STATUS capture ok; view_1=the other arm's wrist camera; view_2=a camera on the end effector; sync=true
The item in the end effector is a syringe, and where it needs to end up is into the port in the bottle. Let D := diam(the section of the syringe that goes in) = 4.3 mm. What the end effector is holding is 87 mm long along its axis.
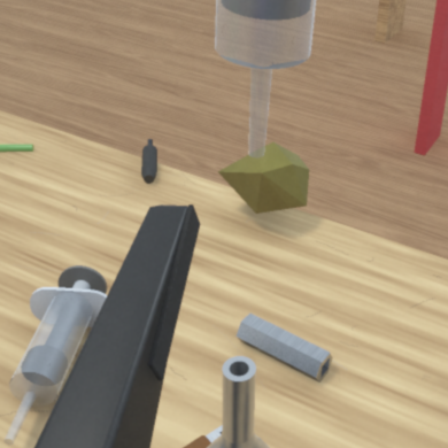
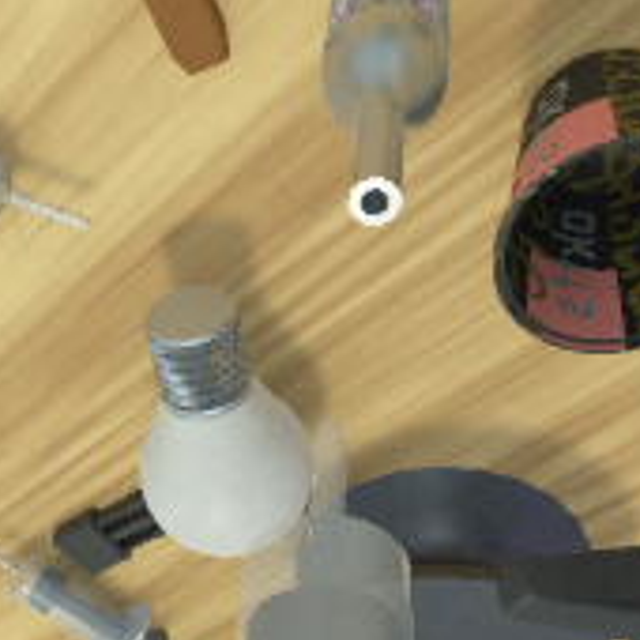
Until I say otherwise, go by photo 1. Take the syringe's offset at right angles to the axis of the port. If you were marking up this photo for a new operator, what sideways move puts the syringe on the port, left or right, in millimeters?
Left, 2.8 mm
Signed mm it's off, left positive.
-2.8 mm
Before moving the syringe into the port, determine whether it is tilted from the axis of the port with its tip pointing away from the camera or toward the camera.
Away
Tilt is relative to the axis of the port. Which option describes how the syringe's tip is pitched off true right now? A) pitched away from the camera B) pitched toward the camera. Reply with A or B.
A
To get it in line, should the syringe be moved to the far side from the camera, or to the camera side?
To the camera side, 4.6 mm.
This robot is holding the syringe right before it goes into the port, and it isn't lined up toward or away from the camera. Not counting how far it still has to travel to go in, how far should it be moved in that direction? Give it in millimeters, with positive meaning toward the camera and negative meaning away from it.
+4.6 mm
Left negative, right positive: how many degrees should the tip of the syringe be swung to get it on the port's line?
2°
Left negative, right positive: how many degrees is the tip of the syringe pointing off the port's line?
-2°
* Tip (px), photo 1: (256, 153)
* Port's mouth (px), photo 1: (239, 368)
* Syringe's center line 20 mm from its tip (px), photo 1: (261, 68)
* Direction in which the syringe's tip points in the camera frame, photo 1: [-0.09, 0.86, 0.51]
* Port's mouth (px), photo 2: (374, 202)
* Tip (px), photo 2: (329, 429)
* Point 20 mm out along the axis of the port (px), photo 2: (369, 276)
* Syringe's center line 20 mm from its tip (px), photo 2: (326, 544)
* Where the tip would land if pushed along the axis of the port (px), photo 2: (353, 179)
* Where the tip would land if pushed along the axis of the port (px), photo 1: (250, 354)
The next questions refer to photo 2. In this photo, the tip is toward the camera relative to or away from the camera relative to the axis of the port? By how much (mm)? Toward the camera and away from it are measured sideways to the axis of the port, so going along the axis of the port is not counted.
3.9 mm toward
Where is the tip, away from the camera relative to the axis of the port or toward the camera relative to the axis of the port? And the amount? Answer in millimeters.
3.9 mm toward
